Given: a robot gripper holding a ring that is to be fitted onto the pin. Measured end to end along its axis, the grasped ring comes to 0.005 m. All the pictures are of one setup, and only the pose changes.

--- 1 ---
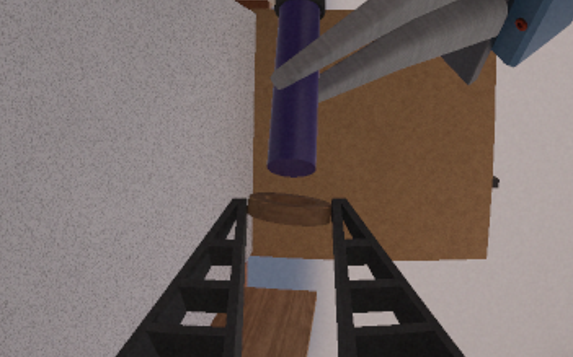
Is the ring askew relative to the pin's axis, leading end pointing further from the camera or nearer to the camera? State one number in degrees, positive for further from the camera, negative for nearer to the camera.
-28
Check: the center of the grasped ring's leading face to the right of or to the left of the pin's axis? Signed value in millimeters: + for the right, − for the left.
0
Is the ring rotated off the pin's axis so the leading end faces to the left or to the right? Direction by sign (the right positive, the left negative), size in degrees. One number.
4
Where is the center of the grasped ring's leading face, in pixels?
(290,199)
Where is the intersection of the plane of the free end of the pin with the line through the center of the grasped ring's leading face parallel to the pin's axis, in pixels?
(292,174)

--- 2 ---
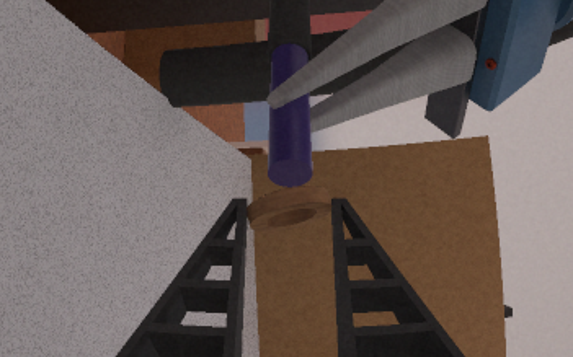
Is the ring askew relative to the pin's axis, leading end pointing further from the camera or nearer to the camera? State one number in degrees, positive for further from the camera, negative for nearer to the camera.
-17
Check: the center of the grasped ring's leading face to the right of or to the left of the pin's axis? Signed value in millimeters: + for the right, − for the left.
-1
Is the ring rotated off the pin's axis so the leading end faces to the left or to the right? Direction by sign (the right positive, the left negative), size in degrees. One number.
-13
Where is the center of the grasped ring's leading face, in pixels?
(287,201)
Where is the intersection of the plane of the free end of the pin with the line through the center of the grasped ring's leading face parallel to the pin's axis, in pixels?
(287,163)

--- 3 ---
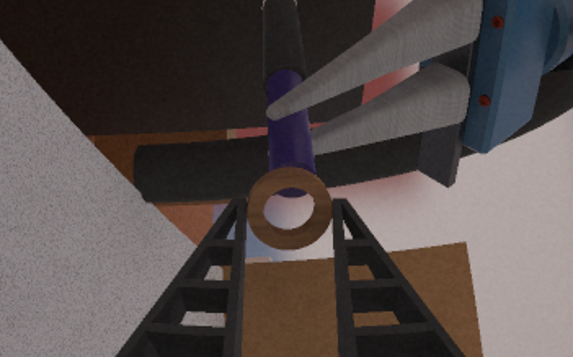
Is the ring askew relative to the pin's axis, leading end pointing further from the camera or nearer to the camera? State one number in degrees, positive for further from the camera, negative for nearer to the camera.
20
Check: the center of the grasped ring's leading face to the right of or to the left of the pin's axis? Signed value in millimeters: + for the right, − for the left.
-2
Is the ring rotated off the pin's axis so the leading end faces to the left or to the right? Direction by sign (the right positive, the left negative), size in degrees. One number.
-5
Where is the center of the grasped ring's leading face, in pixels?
(288,205)
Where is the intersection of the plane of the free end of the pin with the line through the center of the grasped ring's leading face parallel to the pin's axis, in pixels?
(287,190)

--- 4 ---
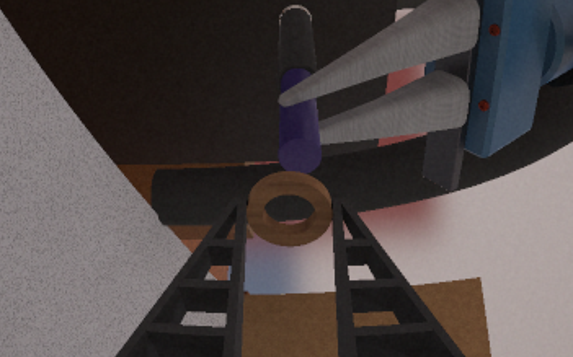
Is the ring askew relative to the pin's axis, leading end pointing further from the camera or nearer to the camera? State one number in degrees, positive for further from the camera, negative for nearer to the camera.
0
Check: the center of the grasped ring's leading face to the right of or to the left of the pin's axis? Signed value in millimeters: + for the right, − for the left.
-3
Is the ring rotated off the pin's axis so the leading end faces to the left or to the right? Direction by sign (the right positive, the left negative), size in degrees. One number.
1
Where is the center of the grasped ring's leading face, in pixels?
(289,204)
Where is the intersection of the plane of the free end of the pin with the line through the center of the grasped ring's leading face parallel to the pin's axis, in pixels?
(289,158)

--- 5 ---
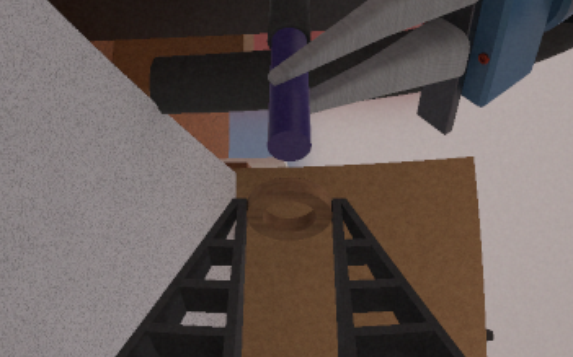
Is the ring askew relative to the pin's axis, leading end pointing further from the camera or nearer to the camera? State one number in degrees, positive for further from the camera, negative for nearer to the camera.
0
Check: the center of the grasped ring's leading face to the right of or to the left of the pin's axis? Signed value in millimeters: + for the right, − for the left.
0
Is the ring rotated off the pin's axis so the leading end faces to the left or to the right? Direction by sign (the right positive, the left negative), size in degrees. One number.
0
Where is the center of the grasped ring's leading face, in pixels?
(289,203)
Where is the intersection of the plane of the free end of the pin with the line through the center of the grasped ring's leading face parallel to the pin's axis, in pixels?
(289,146)

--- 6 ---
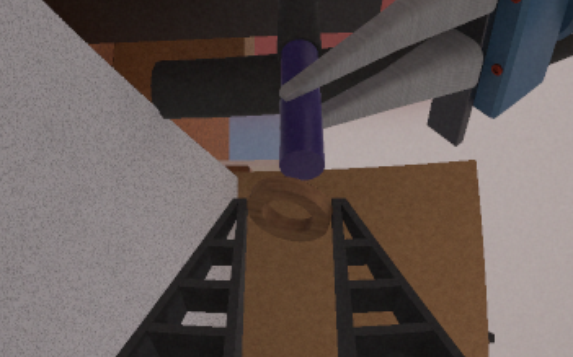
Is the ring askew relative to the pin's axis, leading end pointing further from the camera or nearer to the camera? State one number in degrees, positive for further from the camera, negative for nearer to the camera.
0
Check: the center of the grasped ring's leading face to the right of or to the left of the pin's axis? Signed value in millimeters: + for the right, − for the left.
-3
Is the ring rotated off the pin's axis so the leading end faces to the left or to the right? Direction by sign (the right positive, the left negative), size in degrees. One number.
15
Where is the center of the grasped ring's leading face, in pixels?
(291,203)
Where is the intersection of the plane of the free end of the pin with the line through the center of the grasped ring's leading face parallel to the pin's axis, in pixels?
(291,166)
